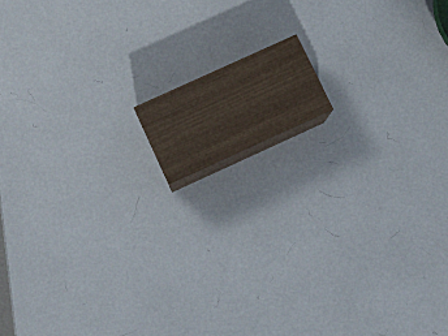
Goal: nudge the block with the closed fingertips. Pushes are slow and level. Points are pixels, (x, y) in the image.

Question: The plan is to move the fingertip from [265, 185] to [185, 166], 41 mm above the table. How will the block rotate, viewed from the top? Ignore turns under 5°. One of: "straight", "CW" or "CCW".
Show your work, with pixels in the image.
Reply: In the image, it goes mostly left.
The center of mass is at [232, 115]. Projected to the push's height, it's at [233, 111].
The push's line passes below the center of mass.
Pushing left, below the center of mass, turns it clockwise.
Answer: CW
